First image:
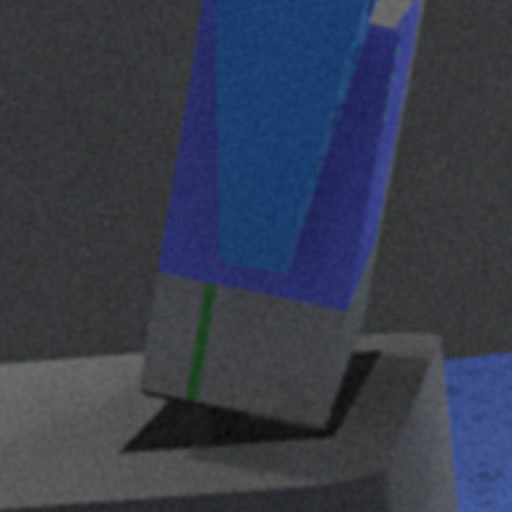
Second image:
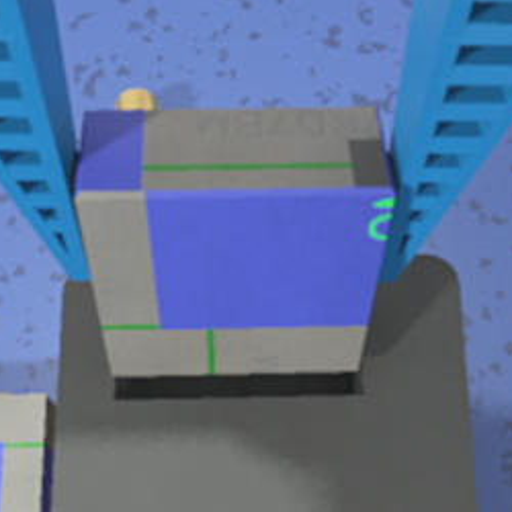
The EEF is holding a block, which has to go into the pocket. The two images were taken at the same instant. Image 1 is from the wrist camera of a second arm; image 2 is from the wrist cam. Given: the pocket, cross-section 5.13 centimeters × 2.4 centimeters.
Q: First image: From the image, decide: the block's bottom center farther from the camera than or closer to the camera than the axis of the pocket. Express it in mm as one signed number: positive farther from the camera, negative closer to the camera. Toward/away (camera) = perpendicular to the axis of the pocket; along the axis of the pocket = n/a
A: 0.7

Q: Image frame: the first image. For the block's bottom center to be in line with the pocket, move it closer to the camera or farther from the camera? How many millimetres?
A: 0.7 mm closer

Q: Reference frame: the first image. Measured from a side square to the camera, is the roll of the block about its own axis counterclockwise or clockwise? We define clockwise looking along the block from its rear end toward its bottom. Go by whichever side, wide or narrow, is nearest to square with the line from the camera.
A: clockwise

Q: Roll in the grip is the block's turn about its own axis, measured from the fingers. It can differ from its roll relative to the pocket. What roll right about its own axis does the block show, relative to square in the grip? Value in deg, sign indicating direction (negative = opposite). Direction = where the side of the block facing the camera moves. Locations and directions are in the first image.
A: 2

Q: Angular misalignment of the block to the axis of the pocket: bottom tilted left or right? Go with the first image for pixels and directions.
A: left

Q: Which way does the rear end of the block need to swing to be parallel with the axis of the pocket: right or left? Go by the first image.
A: left

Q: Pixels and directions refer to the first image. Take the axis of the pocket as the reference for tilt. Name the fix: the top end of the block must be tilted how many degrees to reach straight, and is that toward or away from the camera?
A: 6 degrees away from the camera

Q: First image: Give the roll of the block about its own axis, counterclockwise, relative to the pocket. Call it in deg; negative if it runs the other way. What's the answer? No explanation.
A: 2

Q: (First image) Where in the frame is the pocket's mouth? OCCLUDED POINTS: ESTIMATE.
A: (262, 396)

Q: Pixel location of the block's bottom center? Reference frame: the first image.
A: (259, 360)

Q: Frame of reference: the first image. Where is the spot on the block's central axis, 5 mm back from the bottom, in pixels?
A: (266, 321)

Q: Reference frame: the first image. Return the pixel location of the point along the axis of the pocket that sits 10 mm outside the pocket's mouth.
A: (253, 315)

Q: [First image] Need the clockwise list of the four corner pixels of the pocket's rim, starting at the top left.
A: (204, 363), (383, 349), (334, 437), (116, 454)

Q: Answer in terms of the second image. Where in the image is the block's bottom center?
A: (233, 335)

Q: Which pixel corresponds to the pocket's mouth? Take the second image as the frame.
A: (238, 343)

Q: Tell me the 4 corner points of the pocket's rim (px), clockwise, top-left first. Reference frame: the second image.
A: (117, 293), (359, 287), (364, 395), (113, 400)

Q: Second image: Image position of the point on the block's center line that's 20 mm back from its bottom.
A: (233, 263)

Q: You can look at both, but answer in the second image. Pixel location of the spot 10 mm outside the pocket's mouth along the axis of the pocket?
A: (235, 323)

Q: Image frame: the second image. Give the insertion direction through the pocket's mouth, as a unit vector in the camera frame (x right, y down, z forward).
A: [0.04, 0.23, 0.97]

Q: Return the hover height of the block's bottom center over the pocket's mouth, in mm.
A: 4.3

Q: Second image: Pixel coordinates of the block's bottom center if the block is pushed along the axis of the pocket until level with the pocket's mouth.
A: (234, 343)

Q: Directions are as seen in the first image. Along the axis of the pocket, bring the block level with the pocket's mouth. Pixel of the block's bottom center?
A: (263, 395)

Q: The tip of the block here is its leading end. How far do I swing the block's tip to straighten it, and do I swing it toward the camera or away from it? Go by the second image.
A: 17°, away from the camera

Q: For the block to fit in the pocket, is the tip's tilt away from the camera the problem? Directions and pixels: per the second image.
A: No
